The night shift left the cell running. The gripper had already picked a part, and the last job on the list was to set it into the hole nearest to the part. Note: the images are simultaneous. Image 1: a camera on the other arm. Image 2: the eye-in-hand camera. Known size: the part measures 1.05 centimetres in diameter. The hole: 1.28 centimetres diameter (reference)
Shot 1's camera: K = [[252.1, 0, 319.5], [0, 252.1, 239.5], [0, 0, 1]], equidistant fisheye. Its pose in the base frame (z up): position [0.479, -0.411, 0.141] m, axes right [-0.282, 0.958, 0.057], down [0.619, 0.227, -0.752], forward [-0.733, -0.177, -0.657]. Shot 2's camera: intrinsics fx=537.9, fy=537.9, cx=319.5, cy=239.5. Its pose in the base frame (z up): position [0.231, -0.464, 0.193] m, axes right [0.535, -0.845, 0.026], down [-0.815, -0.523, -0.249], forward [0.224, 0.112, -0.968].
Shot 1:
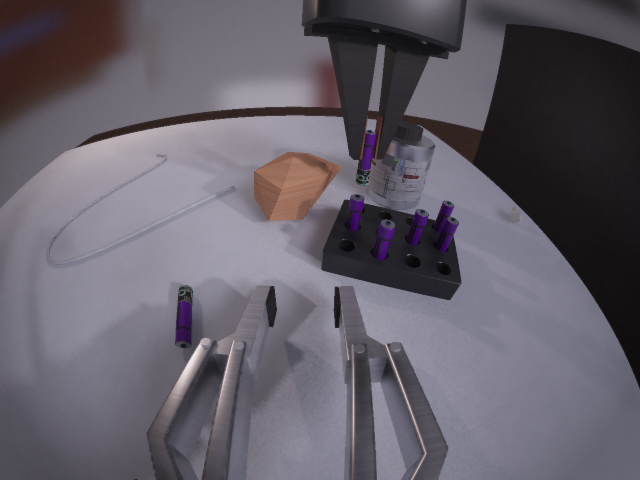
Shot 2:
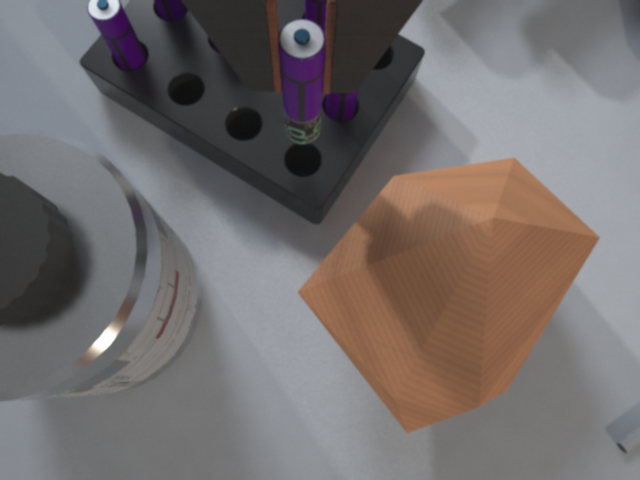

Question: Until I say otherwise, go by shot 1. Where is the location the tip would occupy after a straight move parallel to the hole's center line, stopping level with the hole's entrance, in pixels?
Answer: x=357, y=208
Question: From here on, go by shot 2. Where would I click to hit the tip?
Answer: x=302, y=128
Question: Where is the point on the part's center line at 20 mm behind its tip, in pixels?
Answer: x=302, y=94
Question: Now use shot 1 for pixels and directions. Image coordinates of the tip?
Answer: x=361, y=182
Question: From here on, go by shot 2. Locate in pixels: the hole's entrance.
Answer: x=303, y=159
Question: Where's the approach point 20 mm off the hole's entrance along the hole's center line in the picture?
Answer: x=302, y=133
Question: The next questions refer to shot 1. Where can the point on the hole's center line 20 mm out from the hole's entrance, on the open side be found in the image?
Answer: x=361, y=189
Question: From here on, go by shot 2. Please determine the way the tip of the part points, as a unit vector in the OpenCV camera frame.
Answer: [-0.03, 0.25, 0.97]
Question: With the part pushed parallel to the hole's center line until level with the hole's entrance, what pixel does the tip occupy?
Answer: x=303, y=162
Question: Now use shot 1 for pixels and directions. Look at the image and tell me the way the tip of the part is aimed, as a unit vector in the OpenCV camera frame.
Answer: [-0.06, 0.75, 0.66]
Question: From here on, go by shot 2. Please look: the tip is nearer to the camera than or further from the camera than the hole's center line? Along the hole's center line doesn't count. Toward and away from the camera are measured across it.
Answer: nearer
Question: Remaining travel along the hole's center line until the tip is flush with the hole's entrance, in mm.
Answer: 25.8 mm
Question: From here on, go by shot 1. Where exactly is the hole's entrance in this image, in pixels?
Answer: x=357, y=209
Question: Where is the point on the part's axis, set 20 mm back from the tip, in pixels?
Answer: x=365, y=160
